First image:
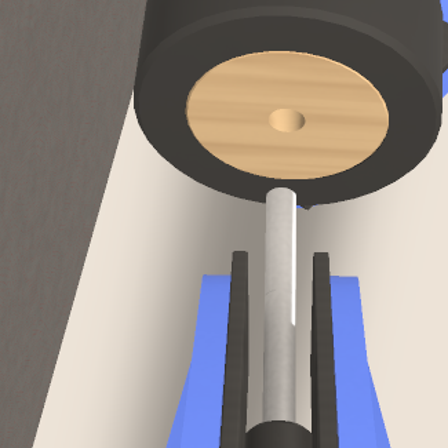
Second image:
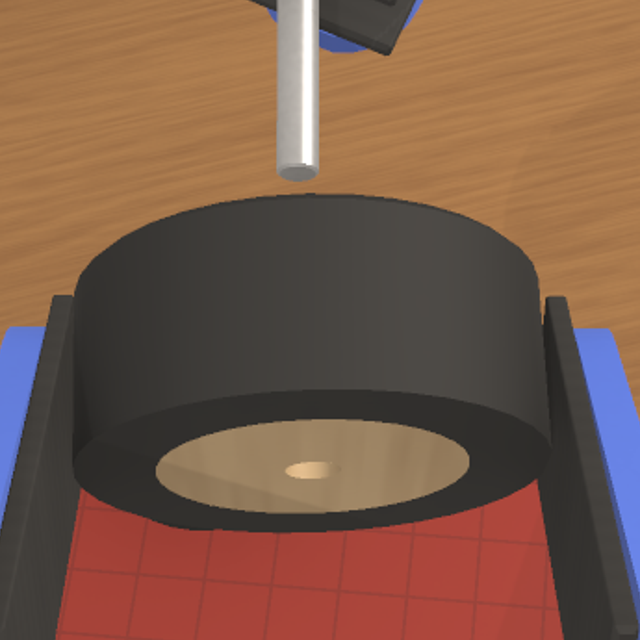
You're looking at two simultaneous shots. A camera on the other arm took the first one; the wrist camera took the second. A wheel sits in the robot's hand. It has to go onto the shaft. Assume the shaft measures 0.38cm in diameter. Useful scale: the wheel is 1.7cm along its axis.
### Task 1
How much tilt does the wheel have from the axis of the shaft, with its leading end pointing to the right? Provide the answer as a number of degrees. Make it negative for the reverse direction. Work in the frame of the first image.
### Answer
-3
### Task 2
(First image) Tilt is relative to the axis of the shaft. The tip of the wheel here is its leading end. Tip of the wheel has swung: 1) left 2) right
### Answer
1
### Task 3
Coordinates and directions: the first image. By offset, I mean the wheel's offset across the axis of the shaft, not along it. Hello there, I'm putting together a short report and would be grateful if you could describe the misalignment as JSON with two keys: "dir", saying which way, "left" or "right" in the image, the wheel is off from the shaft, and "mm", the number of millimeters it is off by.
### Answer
{"dir": "right", "mm": 0.6}
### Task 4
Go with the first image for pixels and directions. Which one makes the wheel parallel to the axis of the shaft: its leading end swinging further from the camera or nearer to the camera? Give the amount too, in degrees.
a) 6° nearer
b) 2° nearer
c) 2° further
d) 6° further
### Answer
b
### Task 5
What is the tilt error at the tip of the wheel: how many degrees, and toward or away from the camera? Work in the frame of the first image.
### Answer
2° away from the camera
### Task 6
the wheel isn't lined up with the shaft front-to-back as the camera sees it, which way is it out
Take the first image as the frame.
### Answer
forward, toward the camera
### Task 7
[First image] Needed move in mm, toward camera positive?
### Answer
-0.9 mm
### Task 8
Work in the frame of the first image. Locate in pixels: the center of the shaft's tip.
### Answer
(281, 195)
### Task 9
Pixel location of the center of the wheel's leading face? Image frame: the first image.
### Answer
(286, 120)
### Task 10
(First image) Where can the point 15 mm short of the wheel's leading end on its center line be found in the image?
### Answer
(293, 33)
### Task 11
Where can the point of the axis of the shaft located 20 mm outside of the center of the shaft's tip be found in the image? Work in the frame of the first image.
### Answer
(282, 76)
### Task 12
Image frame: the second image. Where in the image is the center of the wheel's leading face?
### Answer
(307, 292)
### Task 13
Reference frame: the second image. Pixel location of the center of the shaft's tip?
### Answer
(297, 174)
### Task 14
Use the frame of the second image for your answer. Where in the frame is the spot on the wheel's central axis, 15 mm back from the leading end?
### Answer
(312, 453)
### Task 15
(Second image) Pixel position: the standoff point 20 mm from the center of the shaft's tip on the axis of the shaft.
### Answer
(297, 385)
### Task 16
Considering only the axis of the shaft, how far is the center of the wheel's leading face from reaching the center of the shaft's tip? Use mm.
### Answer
11.6 mm
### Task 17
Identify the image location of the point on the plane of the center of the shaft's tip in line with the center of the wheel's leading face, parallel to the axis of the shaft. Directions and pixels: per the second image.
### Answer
(307, 171)
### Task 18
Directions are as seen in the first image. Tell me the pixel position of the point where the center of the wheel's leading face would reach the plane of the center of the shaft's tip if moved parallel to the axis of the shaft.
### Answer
(286, 191)
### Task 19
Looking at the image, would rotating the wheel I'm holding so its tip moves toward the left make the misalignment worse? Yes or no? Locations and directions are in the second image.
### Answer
Yes
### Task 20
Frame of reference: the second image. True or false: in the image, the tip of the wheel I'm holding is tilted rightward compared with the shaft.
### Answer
False
